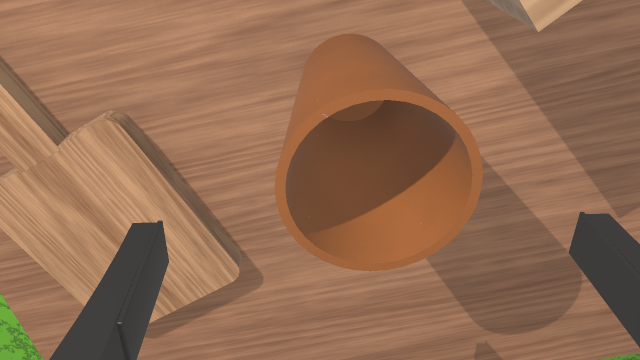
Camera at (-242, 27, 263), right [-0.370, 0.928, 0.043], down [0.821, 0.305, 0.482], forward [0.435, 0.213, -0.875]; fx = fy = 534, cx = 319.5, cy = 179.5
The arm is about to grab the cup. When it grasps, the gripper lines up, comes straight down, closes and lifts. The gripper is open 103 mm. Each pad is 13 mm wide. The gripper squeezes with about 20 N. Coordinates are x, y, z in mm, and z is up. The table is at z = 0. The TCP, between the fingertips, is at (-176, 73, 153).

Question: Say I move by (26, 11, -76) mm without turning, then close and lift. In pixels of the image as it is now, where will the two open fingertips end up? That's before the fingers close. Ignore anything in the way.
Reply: (217, 187) and (473, 183)

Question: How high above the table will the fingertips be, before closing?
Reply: 77 mm

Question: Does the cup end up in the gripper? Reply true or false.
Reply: true
